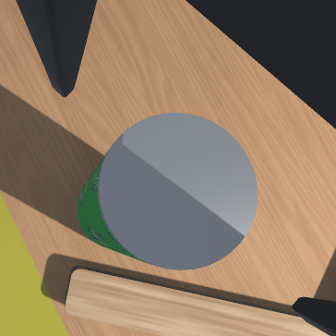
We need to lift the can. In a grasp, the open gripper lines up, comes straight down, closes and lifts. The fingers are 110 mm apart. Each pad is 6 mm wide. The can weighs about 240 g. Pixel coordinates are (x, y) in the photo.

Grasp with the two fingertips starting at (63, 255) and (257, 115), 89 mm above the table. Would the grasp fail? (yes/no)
no
